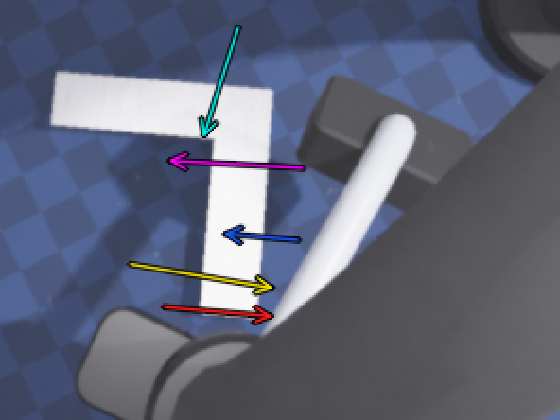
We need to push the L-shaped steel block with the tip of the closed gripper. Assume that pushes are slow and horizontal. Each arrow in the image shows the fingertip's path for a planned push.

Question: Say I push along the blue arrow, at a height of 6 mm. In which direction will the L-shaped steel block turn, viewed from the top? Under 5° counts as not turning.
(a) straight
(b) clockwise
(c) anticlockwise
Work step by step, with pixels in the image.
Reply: The push goes from (298, 240) to (226, 233).
In the image, it goes mostly left.
The center of mass is at (193, 161).
The push's line passes below the center of mass.
Pushing left, below the center of mass, turns it clockwise.
Answer: b
